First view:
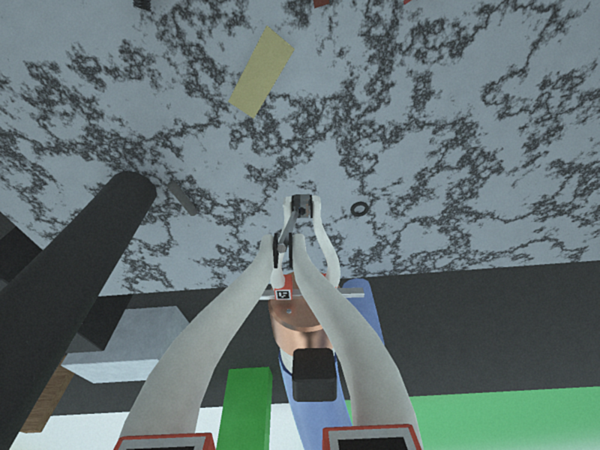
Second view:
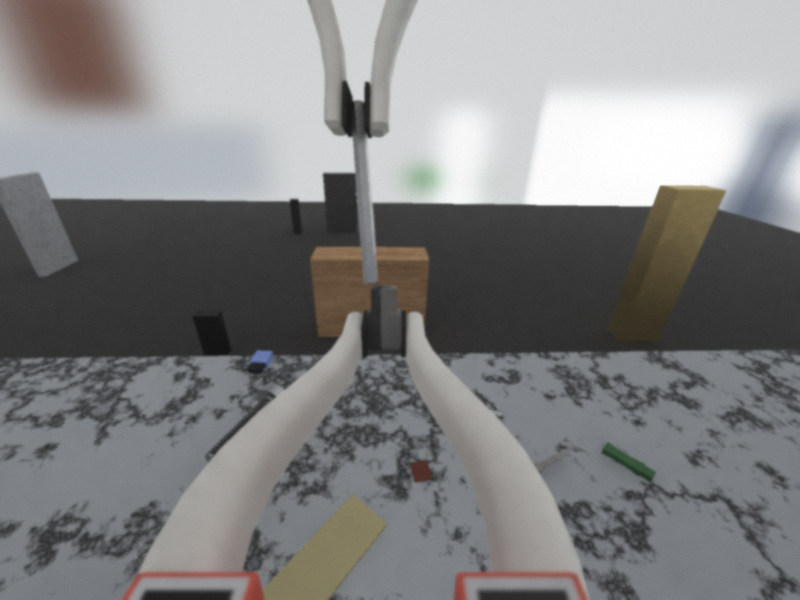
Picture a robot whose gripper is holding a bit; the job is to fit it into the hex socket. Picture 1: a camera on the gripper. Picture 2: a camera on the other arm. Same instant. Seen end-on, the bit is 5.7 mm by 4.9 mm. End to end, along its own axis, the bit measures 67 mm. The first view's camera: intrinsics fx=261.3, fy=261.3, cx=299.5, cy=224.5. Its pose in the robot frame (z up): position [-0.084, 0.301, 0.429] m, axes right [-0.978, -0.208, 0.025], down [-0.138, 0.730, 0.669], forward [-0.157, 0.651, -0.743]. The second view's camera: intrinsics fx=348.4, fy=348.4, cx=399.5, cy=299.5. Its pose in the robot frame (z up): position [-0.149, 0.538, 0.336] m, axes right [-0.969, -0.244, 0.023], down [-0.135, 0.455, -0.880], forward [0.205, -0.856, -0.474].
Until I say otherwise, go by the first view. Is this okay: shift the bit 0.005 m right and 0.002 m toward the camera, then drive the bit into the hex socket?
Not yet. Swing the bit's back end 4° right and 5° away from the camera, pivoting on its tip. Roll it 16° counterclockwise, as seen from its back end. Then make that move, and slide it straight in.
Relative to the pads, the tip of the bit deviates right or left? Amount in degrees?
right, 6°
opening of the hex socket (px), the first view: (301, 211)
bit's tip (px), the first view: (295, 214)
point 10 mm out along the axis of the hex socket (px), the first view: (301, 216)
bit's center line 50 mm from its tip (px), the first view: (286, 236)
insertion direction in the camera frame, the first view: [0.01, -0.39, 0.92]
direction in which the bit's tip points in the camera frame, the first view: [0.08, -0.30, 0.95]
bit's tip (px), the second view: (371, 283)
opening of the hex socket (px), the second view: (384, 287)
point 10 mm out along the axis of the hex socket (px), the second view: (384, 261)
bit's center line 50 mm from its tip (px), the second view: (361, 150)
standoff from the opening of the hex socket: 0.001 m
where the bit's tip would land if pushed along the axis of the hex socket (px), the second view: (371, 287)
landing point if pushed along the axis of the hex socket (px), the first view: (295, 213)
